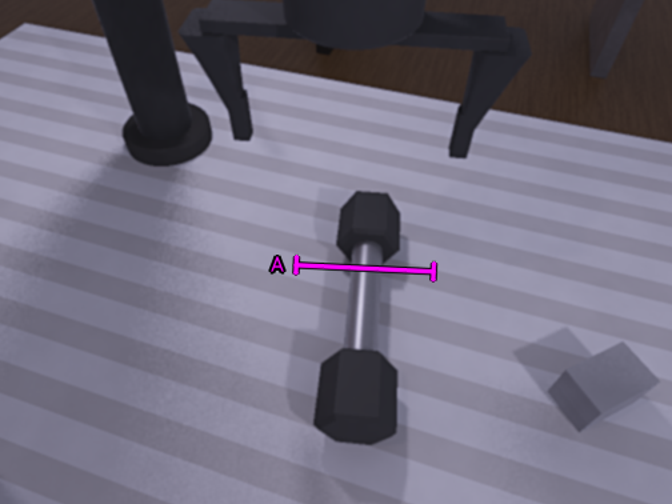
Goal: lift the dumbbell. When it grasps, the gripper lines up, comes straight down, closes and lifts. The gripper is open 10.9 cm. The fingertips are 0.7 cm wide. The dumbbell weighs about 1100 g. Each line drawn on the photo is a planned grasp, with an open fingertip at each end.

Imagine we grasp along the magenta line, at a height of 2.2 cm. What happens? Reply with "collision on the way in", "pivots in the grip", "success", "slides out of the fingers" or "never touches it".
pivots in the grip
